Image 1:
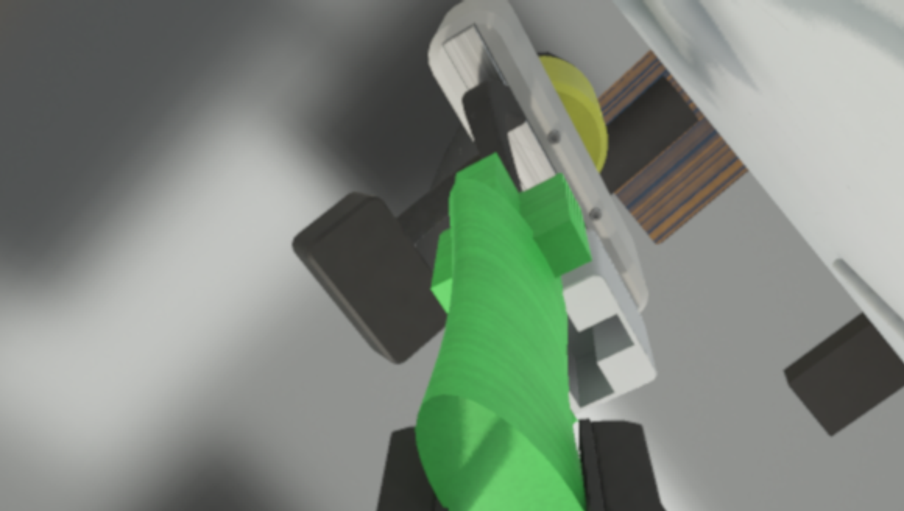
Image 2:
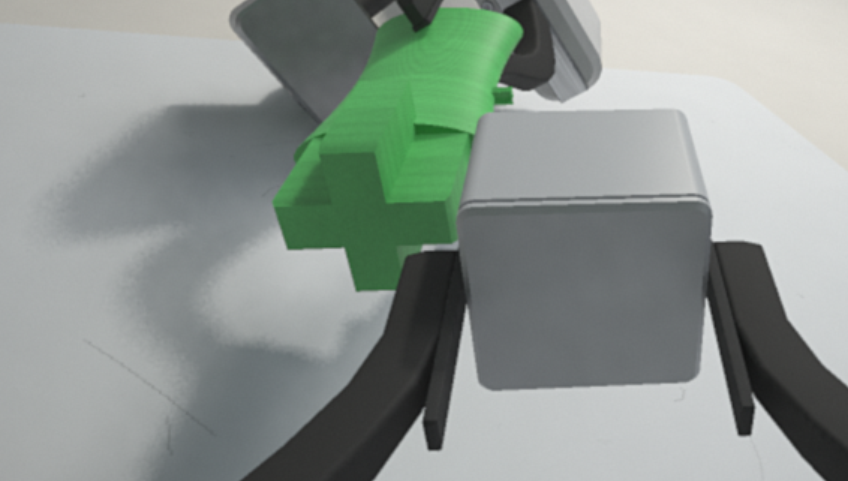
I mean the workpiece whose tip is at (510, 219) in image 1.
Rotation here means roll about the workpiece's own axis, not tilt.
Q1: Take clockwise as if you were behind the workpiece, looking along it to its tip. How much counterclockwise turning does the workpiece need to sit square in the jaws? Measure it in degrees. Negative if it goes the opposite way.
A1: -26.8
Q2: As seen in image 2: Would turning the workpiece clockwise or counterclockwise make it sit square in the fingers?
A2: counterclockwise
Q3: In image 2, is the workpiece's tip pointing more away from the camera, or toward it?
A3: toward
